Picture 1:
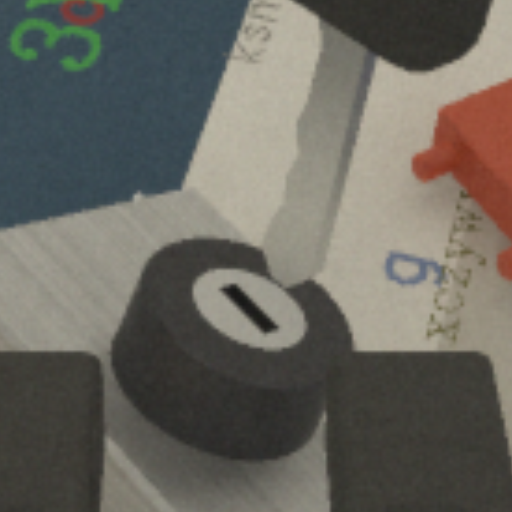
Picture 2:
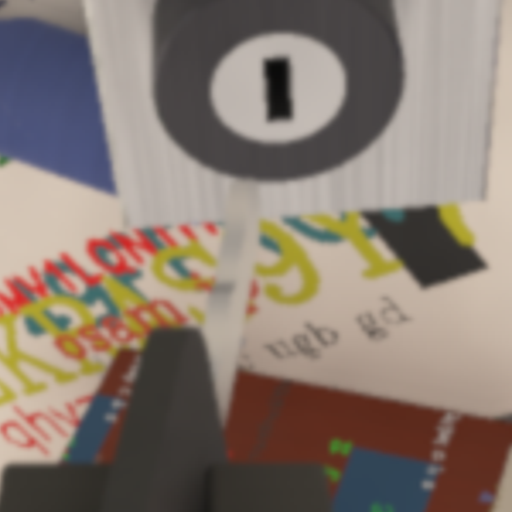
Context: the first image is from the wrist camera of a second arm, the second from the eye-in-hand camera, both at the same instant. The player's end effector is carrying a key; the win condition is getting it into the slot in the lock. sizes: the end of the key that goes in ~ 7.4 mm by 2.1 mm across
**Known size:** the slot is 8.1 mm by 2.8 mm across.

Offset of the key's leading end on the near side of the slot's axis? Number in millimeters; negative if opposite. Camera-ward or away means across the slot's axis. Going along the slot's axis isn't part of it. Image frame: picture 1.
5.6
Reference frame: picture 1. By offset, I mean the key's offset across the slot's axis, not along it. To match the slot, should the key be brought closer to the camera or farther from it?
Farther
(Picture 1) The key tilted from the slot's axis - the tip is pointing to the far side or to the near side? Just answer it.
Far side
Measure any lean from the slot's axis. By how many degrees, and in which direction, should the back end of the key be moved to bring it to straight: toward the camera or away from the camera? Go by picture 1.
5°, away from the camera
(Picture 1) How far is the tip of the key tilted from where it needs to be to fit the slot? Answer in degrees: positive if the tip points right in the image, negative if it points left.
+9°
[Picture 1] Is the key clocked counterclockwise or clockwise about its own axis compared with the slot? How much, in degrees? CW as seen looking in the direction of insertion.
Counterclockwise, 3°
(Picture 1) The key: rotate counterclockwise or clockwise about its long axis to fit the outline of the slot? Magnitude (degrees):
Clockwise, 3°
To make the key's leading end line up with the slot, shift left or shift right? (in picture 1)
Left
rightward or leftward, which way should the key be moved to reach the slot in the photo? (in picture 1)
leftward
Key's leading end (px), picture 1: (285, 279)
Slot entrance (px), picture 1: (249, 308)
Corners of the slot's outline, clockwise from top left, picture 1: (218, 288), (235, 283), (281, 329), (264, 334)
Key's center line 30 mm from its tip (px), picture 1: (343, 37)
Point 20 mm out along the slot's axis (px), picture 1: (316, 166)
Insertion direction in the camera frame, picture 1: [-0.34, 0.77, 0.54]
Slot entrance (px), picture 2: (278, 89)
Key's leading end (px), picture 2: (248, 190)
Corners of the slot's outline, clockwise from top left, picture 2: (262, 57), (290, 55), (293, 120), (266, 122)
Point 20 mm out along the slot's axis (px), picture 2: (289, 226)
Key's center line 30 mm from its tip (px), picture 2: (205, 404)
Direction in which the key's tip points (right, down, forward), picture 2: [0.16, -0.69, 0.70]
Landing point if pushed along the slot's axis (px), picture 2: (245, 130)
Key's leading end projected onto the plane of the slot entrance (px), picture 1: (254, 343)
